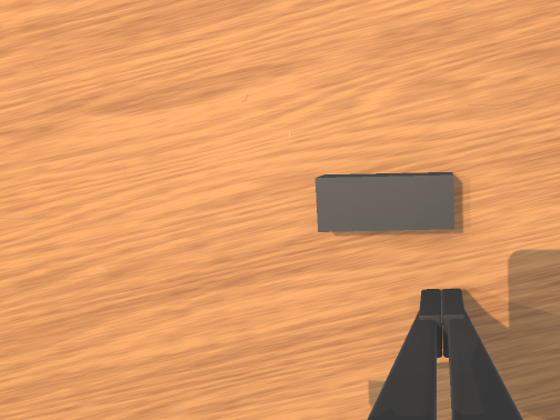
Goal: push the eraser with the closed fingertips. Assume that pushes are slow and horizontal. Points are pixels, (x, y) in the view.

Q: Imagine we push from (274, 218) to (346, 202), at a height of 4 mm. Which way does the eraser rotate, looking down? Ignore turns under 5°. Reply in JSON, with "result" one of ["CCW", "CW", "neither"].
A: {"result": "neither"}
